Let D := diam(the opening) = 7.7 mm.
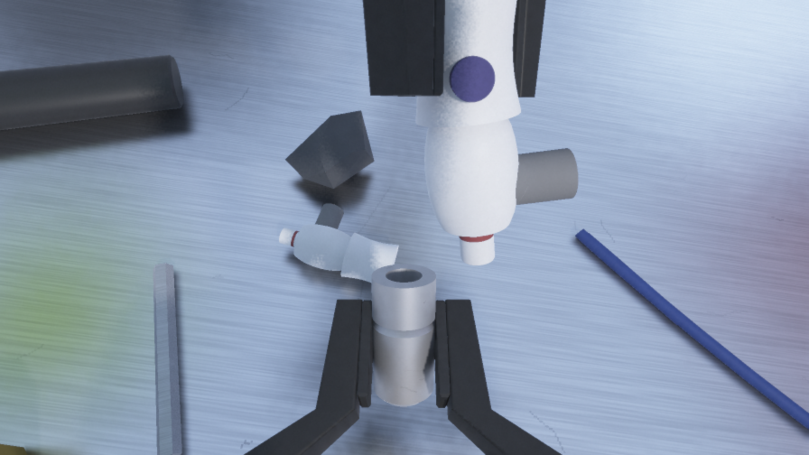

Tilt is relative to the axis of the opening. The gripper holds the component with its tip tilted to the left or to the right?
The tip is tilted to the right.
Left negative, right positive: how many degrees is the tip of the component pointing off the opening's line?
7°
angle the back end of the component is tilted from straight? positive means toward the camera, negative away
+8°
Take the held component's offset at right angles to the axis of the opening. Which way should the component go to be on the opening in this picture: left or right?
left
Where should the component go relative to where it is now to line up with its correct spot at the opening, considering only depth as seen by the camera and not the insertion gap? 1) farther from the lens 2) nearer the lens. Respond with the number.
2
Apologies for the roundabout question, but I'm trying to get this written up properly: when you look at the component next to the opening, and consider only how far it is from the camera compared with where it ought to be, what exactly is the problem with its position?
It's too far from the camera
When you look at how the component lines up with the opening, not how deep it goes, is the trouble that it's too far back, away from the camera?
Yes
